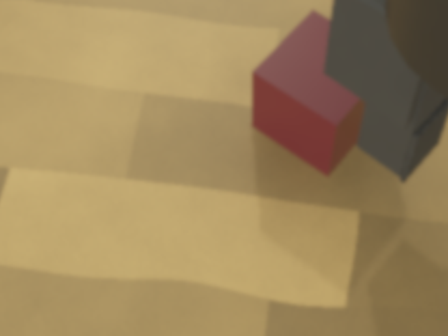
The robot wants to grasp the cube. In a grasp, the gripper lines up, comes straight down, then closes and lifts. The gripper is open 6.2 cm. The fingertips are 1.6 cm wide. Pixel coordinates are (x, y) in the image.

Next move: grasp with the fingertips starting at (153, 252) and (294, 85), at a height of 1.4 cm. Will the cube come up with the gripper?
No.
